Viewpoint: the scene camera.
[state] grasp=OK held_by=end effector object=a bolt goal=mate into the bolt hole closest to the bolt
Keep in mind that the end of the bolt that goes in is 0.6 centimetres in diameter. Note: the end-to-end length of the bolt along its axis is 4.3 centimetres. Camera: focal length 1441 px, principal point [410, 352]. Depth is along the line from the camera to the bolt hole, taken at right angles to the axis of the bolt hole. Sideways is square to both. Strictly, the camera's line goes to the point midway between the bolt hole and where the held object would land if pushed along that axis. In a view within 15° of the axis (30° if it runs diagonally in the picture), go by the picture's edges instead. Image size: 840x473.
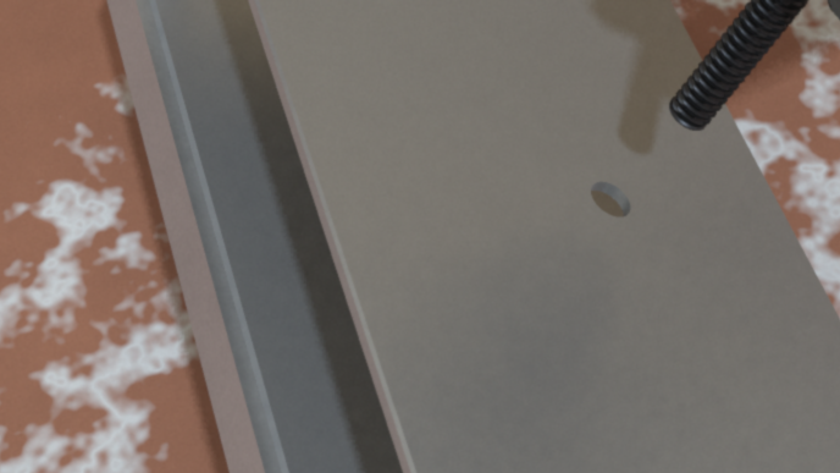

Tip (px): [686, 115]
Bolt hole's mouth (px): [610, 199]
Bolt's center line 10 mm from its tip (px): [730, 61]
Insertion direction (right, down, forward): [-0.41, 0.57, 0.71]
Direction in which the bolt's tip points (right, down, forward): [-0.41, 0.57, 0.71]
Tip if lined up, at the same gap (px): [675, 118]
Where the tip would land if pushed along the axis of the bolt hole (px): [622, 196]
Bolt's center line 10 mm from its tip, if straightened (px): [730, 61]

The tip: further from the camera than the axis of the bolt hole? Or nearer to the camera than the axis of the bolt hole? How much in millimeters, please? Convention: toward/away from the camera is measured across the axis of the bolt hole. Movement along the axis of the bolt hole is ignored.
Further, 2 mm

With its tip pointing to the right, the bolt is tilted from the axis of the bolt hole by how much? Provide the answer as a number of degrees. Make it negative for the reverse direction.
0

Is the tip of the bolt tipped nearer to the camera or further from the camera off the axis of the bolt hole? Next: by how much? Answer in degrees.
0 degrees
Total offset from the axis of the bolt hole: 2 mm
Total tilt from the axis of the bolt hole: 0 degrees
